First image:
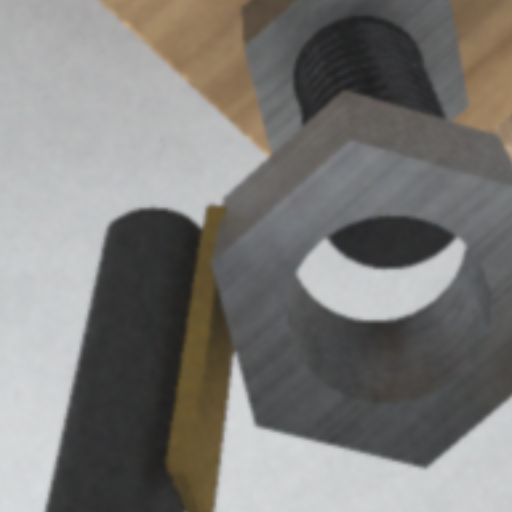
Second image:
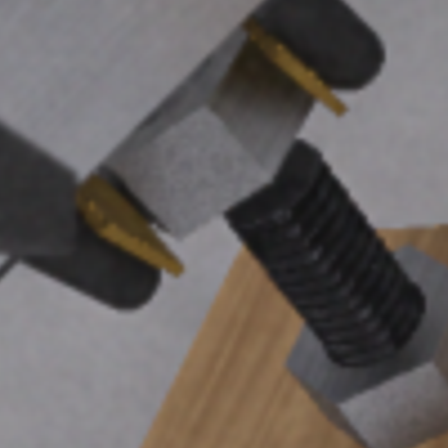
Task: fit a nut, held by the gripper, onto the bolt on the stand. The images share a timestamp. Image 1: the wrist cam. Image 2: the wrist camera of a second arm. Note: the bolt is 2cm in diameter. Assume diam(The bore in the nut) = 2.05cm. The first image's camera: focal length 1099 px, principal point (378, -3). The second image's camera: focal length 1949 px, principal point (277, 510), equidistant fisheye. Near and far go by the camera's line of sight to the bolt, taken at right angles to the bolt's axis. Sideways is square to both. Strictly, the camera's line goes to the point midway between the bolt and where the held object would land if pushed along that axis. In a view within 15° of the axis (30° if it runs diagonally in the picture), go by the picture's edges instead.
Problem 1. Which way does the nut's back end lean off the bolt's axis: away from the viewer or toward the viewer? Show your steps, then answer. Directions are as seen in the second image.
Leading end at (226, 160)
10 mm back along its center line: (189, 117)
If it were straight, that would be at (194, 118)
The difference has a component of 4.5 px away from the viewer
At about 3.1 px/mm, that's 4.5 / 3.1 = 1.5 mm
Its back end leans asin(1.5 / 10) = 9° that way, so its leading end points toward the viewer
Final answer: Away

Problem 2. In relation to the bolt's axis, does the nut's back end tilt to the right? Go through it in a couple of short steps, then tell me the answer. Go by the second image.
Leading end at (226, 160)
10 mm back along its center line: (189, 117)
If it were straight, that would be at (194, 118)
The difference has a component of 4.2 px to the left
At about 6.21 px/mm, that's 4.2 / 6.21 = 0.7 mm
Its back end leans asin(0.7 / 10) = 4° that way, so its leading end points to the right
Final answer: No

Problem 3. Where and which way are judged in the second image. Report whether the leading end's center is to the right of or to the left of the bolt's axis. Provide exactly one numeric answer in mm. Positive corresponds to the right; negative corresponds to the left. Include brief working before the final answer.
Leading end at (226, 160), bolt at (266, 178)
Gap along the axis ≈ 7.4 mm
Pushed straight on, it lands at (250, 190)
Its miss has a component of 19.9 px to the left
Scale that way ≈ 6.04 px/mm
Offset = 19.9 / 6.04 = 3.3 mm
Final answer: -3.3

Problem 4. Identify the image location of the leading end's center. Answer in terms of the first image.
(378, 239)

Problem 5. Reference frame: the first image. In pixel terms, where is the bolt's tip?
(396, 205)

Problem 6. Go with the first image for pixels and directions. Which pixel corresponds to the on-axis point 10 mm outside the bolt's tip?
(409, 251)

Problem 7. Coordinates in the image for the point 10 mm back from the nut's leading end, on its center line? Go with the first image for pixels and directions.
(384, 278)

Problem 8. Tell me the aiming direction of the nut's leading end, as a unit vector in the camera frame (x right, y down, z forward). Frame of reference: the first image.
[-0.07, -0.21, 0.98]

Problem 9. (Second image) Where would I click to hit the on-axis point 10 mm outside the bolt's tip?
(235, 137)

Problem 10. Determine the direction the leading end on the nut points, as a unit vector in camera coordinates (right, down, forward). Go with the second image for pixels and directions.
[0.60, 0.60, 0.53]

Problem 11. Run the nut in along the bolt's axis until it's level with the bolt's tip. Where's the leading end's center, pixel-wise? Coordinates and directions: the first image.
(369, 205)
